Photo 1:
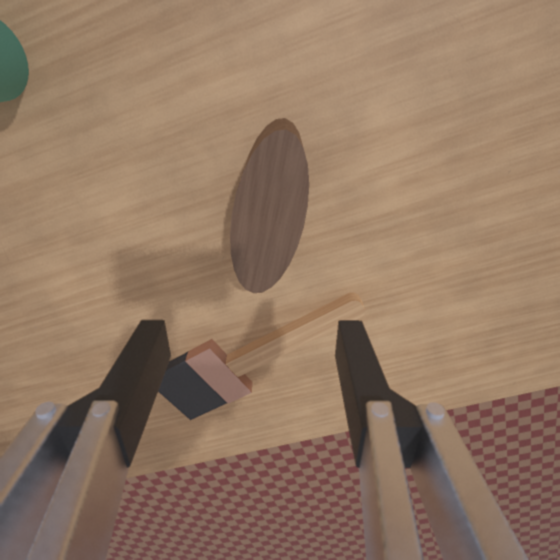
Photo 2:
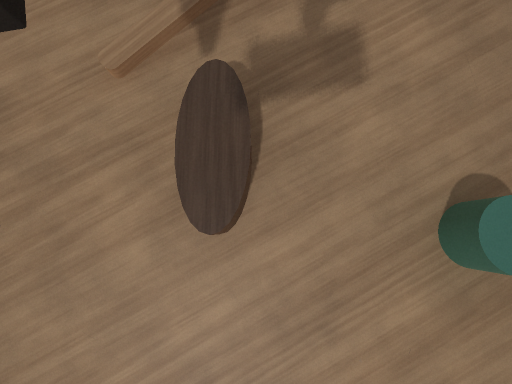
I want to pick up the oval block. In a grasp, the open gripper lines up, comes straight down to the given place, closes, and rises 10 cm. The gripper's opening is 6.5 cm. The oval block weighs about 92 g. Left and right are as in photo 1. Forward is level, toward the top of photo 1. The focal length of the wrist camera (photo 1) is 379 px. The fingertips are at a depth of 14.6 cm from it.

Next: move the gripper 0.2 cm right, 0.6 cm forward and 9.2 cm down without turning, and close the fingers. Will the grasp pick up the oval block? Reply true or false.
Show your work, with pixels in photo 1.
Open fingertips: (210, 229) and (320, 229)
Their height above the table: 4.8 cm
Way in: clear.
Between the pads: nothing. They close 0.3 cm short of it.
Answer: false

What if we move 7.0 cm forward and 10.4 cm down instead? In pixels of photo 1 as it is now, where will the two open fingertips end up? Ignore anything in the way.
(197, 108) and (320, 108)

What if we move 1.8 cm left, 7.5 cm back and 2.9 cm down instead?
(168, 411) and (286, 411)

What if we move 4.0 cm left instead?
(65, 338) and (233, 339)

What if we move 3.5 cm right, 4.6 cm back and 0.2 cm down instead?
(260, 416) and (404, 416)

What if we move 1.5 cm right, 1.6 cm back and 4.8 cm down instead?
(225, 303) and (350, 304)

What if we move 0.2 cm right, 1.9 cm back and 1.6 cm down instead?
(187, 348) and (333, 349)

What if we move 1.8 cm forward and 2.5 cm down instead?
(177, 267) and (331, 267)

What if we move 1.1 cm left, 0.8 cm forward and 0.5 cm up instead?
(132, 330) and (310, 331)
